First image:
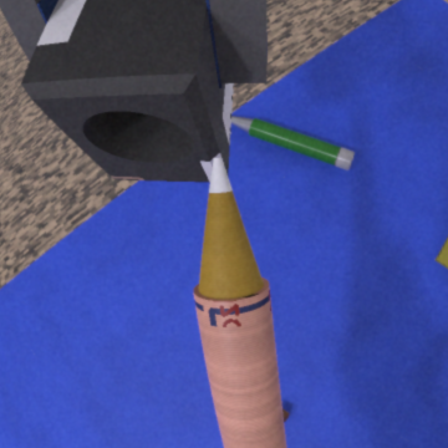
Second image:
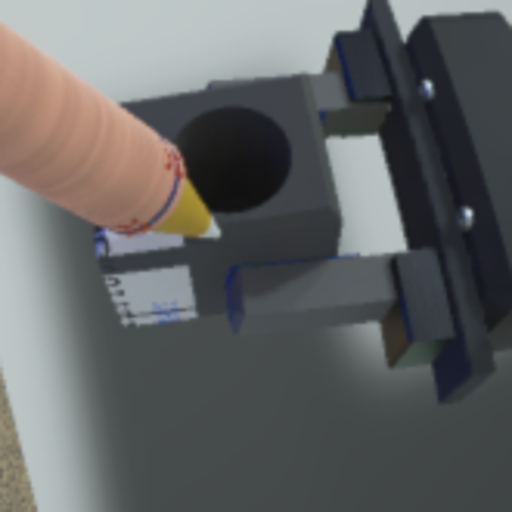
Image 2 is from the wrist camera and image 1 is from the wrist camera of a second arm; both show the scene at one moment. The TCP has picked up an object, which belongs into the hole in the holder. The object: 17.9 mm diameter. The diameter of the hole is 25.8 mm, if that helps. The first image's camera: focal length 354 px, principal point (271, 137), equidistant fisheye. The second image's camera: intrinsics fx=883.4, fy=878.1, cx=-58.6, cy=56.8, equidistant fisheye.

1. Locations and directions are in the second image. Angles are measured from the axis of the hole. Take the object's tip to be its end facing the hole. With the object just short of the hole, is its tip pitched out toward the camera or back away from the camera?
Back away from the camera

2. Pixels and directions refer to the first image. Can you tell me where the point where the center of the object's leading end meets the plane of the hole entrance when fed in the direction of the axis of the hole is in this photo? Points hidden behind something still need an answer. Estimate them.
(218, 150)

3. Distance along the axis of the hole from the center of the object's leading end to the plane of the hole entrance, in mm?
1.8 mm

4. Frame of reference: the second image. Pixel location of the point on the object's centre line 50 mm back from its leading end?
(71, 144)

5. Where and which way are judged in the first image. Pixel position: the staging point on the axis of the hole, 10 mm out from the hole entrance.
(131, 183)

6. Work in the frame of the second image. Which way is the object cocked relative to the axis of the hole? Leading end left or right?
right

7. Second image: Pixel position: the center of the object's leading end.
(215, 233)

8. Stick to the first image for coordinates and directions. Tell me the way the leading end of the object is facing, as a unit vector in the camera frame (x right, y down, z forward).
[-0.09, -0.99, 0.05]

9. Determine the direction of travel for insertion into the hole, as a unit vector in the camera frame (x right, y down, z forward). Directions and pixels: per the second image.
[0.31, 0.61, 0.73]

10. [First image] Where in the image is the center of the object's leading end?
(217, 157)

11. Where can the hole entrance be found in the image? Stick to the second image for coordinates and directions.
(230, 158)

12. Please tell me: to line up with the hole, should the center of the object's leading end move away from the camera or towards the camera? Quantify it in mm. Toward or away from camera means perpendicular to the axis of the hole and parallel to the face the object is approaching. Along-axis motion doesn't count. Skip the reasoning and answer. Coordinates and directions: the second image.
away, 17.8 mm

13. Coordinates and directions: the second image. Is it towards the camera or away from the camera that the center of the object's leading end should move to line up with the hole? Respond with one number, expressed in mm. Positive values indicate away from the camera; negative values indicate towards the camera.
17.8

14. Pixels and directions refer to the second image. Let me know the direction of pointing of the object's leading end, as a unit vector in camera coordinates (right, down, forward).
[0.67, 0.42, 0.62]

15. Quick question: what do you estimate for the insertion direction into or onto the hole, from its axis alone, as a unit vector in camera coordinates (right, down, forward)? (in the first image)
[0.00, -0.90, 0.45]

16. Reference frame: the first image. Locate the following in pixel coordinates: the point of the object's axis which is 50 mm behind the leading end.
(240, 356)

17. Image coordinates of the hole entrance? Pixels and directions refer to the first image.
(137, 140)

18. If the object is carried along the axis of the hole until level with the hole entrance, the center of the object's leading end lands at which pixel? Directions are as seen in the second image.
(216, 238)

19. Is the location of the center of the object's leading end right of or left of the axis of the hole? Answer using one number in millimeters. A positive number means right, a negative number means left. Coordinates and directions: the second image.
-4.4

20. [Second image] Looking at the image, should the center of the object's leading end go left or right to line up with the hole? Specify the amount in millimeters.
right, 4.4 mm

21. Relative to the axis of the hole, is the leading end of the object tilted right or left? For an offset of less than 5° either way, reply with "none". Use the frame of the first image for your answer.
left

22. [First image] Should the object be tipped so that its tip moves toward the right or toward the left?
Its tip should move toward the right.
